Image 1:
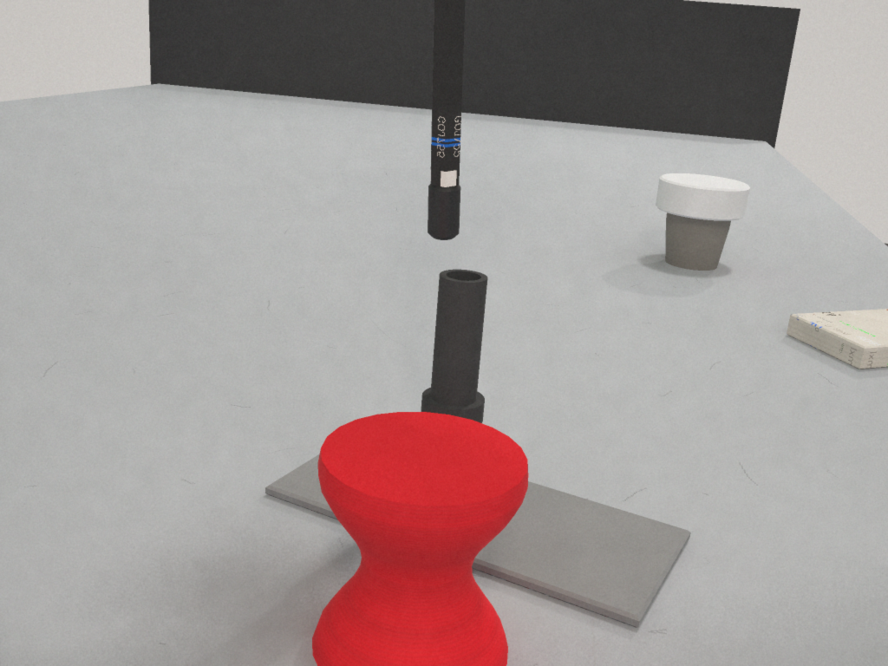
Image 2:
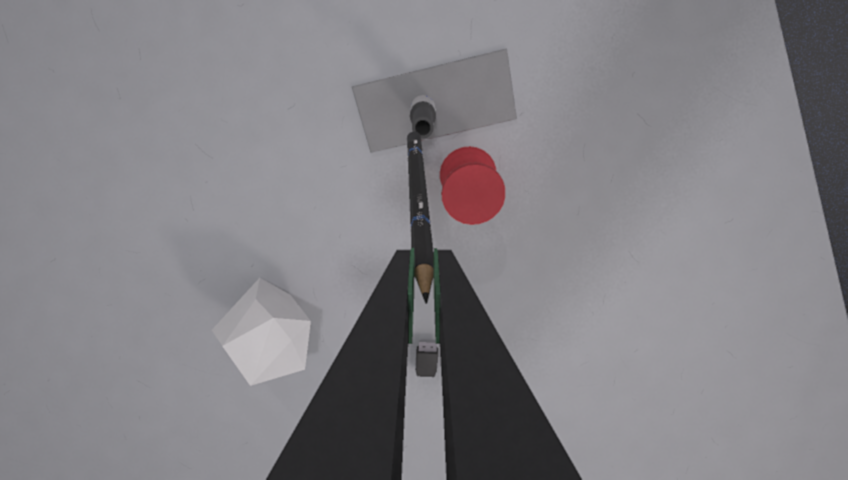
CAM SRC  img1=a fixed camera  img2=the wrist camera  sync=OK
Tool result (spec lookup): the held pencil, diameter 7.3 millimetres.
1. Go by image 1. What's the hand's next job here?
Tilt the held pencil's back end 3° right and 7° farther from the camera, pivoting on its leading end. Shift the held pencil 5 mm right. Then push it straight in.
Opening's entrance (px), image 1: [463, 275]
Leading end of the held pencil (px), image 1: [443, 236]
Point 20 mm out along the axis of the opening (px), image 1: [470, 190]
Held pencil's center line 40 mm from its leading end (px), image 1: [447, 56]
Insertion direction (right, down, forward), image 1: [-0.07, 0.94, 0.32]
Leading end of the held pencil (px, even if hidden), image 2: [413, 137]
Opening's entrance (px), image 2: [422, 127]
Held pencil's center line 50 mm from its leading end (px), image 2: [417, 180]
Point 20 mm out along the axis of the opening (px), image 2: [422, 136]
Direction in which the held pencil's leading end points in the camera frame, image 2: [-0.05, -0.54, 0.84]
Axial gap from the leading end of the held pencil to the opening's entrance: 9 mm
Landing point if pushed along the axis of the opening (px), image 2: [414, 133]
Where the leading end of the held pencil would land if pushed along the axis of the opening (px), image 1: [440, 273]
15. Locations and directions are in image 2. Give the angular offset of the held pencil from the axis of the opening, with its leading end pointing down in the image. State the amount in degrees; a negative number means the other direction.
-7
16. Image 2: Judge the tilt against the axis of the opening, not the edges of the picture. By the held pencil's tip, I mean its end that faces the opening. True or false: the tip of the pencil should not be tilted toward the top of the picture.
True
